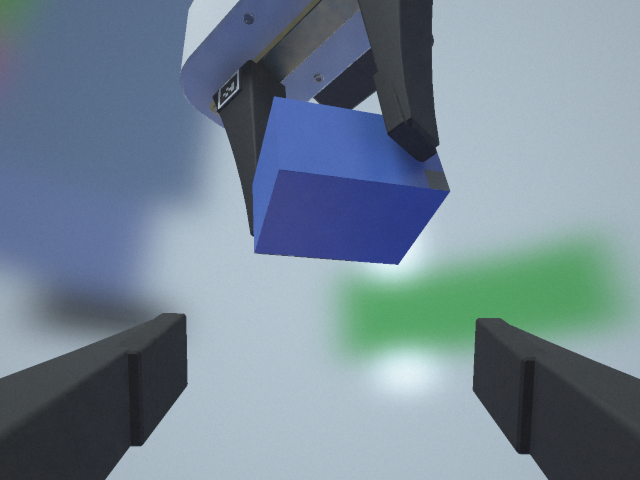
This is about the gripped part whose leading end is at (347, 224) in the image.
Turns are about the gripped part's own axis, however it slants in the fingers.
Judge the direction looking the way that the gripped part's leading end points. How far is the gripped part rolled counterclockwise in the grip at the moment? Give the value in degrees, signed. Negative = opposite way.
-31

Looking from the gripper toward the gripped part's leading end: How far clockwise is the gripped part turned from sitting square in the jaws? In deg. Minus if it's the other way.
31

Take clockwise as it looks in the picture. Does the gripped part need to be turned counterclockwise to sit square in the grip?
no
